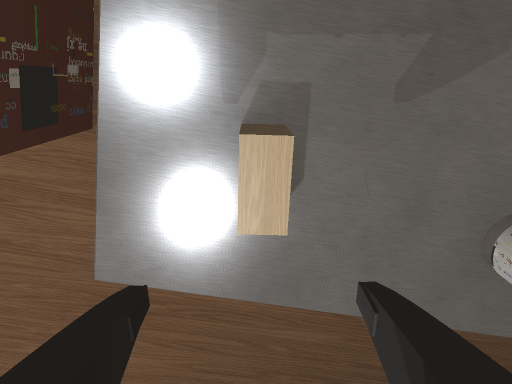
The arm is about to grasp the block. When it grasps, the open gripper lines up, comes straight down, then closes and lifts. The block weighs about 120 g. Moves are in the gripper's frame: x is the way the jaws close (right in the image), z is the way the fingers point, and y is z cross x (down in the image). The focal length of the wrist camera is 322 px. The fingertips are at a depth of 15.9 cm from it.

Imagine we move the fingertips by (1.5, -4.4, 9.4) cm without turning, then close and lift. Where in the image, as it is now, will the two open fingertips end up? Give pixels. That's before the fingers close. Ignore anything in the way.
(200, 162) and (342, 160)

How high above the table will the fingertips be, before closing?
6.5 cm

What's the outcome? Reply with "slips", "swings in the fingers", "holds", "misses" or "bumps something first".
misses
